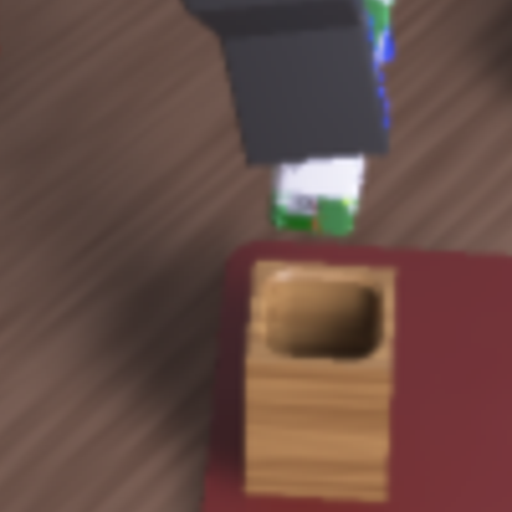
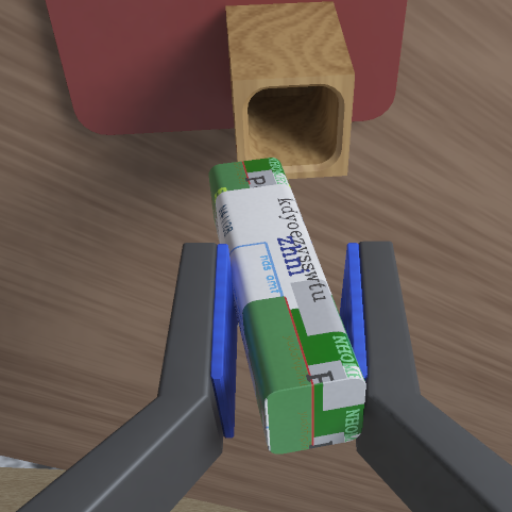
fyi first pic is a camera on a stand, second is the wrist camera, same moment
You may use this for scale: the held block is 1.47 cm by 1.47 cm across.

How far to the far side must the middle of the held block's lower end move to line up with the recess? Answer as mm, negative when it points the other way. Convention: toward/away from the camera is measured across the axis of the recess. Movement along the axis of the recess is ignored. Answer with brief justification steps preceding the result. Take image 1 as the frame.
Image 1: tip at [311, 200], recess at [322, 314]
Image 2: tip at [247, 192], recess at [293, 131]
Let g be the gap along the axis, d the offset away from image 1's camera, and s the offset to the right in image 1
s ≈ -2.5 mm
In image 1 it looks 19.6 mm out along the axis: 0.72 g + 0.7 d = 19.6
In image 2 it looks -11.5 mm across the axis (right is positive): -0.99 d + 0.13 s = -11.5
Solving: g = 16.2 mm, d = 11.3 mm
Answer: -11.3

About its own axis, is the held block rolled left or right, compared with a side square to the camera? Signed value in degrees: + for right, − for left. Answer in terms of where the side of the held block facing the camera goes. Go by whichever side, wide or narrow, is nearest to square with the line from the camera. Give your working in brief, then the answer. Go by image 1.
Across its tip, its midline runs from [270, 195] to [353, 204]
Square to the camera, that would run from [270, 192] to [353, 207]
So it's rolled about 4° right
Answer: +4

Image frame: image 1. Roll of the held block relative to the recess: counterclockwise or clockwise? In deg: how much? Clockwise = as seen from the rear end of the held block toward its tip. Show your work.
Across its tip, its midline runs from [270, 195] to [353, 204]
Matched to the recess, that would run from [270, 194] to [353, 205]
So it's rolled about 0°
Answer: 0°

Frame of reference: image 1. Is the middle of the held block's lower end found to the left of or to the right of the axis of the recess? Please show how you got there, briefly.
Tip at [311, 200], recess at [322, 314]
Gap along the axis ≈ 16.4 mm
Pushed straight in, it lands at [309, 268]
Its miss has a component of 13.9 px left
Scale that way ≈ 5.68 px/mm
Offset = 13.9 / 5.68 = 2.4 mm
Answer: Left

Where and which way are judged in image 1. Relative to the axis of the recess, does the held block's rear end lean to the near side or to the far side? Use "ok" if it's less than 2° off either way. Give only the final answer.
Near side

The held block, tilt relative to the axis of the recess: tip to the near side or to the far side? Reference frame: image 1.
Far side
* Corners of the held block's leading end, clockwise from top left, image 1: [272, 163], [354, 173], [351, 237], [267, 227]
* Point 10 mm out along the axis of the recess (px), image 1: [323, 272]
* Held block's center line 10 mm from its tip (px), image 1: [317, 162]
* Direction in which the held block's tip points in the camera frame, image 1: [-0.06, 0.76, 0.64]
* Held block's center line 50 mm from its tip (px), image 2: [300, 368]
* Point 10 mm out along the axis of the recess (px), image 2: [298, 159]
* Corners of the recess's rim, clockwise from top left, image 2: [246, 92], [340, 87], [336, 166], [250, 171]
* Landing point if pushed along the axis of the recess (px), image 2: [242, 145]

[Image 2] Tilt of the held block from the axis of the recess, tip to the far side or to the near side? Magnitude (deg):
Far side, 5°

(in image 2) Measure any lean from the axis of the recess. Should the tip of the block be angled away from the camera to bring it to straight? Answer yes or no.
no

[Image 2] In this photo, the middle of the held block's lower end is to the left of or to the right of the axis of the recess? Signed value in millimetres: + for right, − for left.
-11.5
